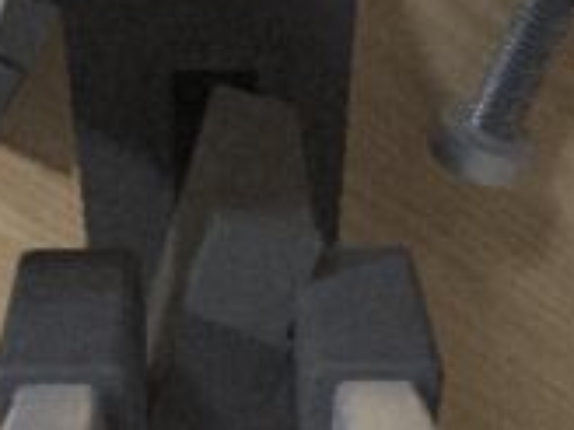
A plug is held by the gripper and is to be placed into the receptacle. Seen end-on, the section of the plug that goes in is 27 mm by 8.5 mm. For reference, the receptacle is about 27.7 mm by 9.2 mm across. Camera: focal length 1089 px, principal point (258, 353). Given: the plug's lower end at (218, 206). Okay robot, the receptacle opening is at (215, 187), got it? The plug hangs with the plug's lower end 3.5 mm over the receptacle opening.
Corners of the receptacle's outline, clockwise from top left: (167, 70), (259, 70), (255, 286), (177, 287)
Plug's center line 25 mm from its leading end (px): (220, 351)
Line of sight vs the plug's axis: 31°
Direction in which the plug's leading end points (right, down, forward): [-0.04, -0.62, 0.78]
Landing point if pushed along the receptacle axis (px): (218, 188)
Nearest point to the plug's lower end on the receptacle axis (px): (215, 205)

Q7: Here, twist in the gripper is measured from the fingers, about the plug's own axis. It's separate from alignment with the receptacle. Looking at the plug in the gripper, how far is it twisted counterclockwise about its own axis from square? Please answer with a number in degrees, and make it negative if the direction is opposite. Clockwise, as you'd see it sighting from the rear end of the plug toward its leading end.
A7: -17

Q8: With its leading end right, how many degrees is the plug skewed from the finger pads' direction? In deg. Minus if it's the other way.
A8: 0

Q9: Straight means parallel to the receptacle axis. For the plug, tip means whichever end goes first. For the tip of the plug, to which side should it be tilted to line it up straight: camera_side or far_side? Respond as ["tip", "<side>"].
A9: ["tip", "camera_side"]

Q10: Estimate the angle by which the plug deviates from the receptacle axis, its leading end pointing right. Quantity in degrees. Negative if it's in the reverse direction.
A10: 0

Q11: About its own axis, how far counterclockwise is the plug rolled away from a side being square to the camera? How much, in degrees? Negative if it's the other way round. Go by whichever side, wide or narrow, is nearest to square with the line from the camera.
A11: -17

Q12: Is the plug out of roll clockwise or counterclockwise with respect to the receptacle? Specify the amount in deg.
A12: Clockwise, 17°

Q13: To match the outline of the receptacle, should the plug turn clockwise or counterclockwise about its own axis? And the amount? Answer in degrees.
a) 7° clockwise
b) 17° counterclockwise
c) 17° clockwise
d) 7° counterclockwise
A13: b
